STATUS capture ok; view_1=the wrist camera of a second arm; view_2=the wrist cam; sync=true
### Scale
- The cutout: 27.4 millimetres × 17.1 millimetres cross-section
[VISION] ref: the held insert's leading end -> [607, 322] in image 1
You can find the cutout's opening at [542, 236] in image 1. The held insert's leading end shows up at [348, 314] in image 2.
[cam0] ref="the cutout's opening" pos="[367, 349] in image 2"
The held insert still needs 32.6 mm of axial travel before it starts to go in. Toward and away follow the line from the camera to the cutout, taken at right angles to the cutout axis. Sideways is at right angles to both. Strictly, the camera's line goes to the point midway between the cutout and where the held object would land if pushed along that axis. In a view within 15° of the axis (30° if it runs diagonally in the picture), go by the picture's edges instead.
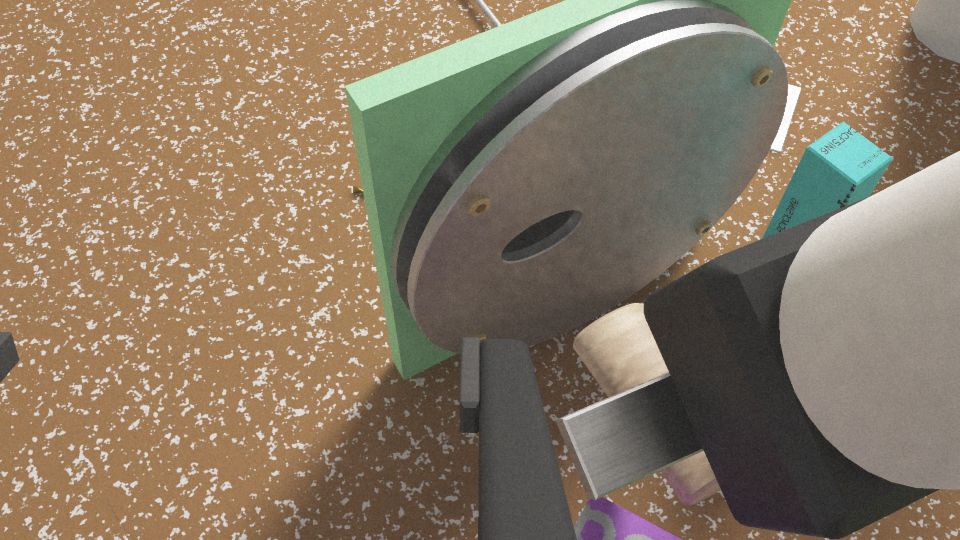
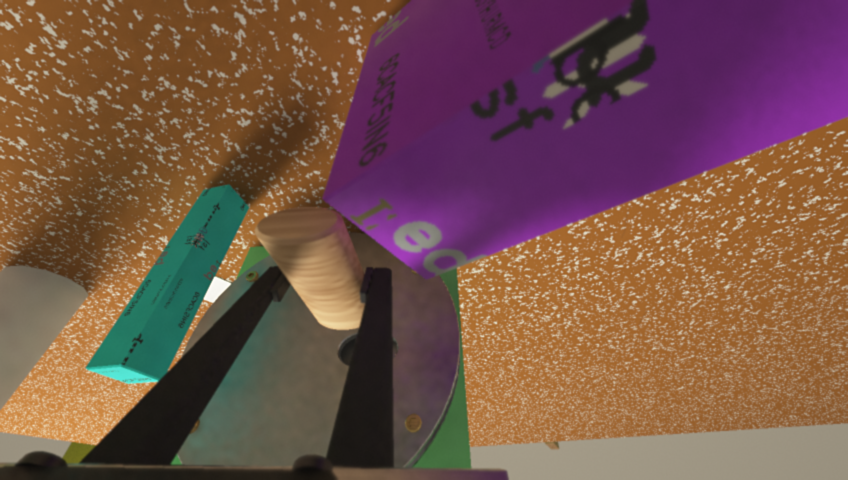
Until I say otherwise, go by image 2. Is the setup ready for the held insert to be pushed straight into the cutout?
Yes. It's lined up and straight, so push it straight in.
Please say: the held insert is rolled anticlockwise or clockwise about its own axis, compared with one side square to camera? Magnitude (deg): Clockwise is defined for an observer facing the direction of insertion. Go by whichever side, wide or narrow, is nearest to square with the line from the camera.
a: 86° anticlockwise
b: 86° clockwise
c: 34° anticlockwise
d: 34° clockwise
d
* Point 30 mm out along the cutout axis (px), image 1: [600, 315]
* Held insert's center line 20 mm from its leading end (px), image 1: [650, 380]
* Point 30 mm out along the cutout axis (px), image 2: [350, 318]
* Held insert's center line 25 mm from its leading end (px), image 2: [327, 277]
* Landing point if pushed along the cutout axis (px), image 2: [366, 347]
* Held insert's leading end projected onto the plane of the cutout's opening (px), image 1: [543, 237]
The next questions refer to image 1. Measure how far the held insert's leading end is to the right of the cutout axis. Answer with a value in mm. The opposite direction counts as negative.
0
